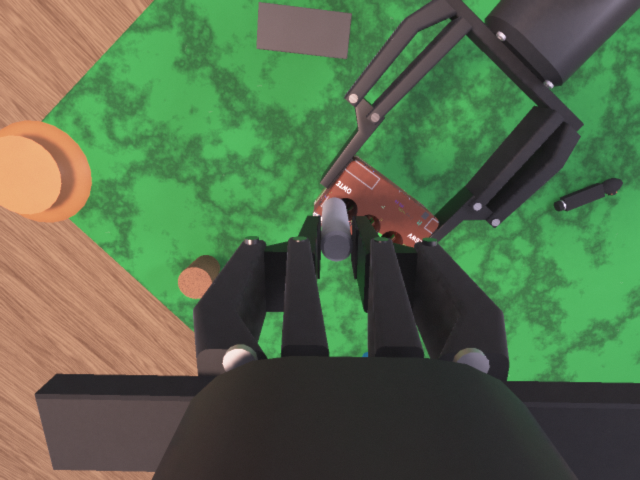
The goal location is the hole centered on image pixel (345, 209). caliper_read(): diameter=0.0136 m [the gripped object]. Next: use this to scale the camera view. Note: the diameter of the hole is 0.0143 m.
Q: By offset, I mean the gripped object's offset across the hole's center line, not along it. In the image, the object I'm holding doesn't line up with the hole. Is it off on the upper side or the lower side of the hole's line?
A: upper
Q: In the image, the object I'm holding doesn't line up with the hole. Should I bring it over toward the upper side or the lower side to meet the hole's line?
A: lower
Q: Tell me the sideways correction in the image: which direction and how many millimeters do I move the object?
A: Right, 7 mm
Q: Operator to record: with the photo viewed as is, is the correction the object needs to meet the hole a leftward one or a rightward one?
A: Rightward
